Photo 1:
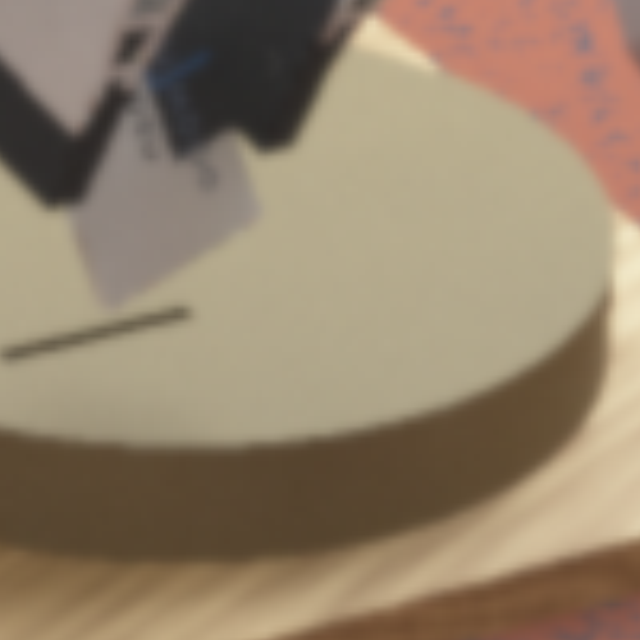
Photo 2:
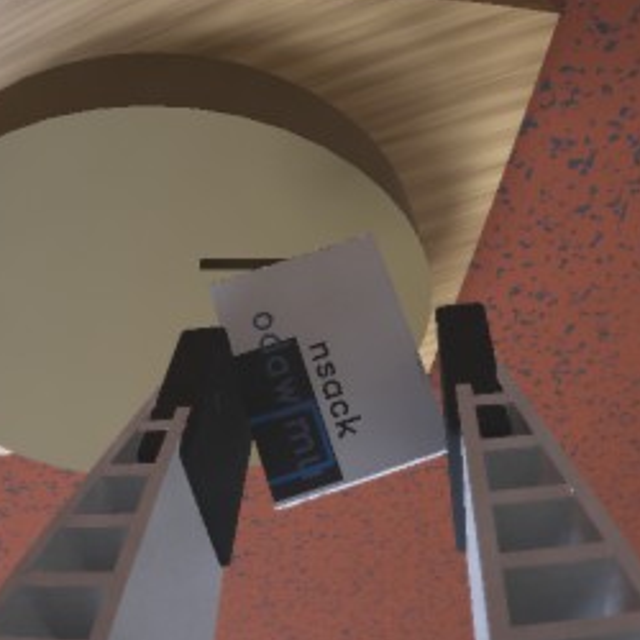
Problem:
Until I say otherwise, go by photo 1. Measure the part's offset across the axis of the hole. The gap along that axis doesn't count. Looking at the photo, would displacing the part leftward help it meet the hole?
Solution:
Yes
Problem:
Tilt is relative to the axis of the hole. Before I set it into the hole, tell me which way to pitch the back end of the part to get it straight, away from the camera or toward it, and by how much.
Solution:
Toward the camera by 9°
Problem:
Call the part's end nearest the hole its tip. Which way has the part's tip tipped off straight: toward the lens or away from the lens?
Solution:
Toward the lens, by 9°.
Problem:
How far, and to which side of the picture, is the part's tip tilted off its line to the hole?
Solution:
20° to the right
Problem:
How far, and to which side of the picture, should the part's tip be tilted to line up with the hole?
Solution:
20° to the left
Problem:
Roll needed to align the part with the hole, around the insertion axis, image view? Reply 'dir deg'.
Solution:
cw 15
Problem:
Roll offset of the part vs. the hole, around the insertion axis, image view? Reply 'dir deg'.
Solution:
ccw 15
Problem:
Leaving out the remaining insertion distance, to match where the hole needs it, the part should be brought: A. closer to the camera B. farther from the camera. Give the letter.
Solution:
B
